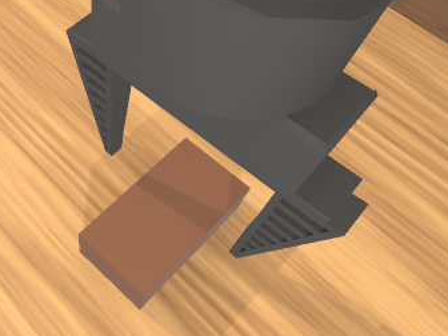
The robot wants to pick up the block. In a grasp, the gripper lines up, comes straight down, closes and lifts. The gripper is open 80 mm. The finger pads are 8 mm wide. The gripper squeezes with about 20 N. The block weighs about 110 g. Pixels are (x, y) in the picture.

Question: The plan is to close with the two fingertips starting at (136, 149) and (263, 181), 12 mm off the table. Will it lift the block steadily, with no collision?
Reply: No
